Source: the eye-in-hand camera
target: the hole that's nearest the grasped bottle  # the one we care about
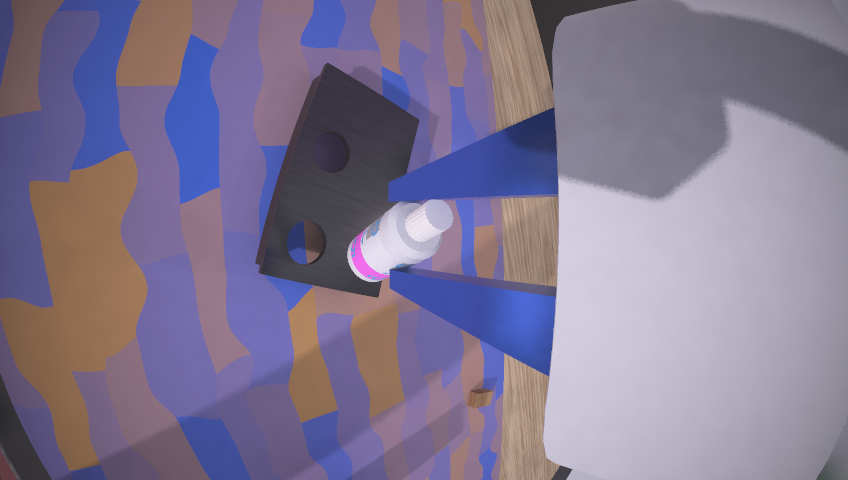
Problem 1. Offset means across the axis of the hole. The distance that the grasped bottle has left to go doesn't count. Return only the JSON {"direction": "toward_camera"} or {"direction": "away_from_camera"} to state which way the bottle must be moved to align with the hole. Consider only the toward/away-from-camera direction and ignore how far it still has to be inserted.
{"direction": "toward_camera"}
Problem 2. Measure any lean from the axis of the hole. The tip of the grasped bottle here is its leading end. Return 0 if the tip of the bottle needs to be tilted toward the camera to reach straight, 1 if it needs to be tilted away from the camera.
0
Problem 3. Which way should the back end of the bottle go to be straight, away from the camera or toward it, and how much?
Away from the camera, 13 degrees.
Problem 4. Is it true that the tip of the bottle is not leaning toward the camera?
Yes
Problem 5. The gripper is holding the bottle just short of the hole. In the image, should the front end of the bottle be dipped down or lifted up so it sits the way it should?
up
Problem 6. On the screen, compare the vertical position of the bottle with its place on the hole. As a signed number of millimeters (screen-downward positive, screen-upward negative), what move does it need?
-3 mm
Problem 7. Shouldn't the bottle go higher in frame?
Yes
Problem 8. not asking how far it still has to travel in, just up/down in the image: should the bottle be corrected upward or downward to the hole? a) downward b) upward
b
